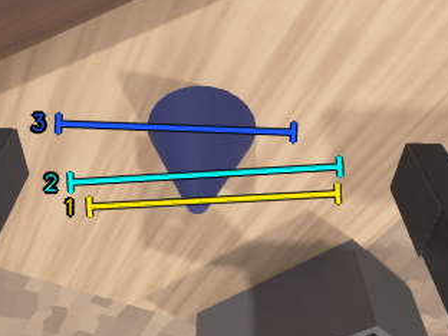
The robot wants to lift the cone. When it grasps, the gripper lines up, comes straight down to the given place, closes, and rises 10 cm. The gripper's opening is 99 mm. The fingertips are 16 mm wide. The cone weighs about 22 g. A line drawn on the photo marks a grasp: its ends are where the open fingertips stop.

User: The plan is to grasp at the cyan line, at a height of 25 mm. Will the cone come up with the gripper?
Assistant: Yes
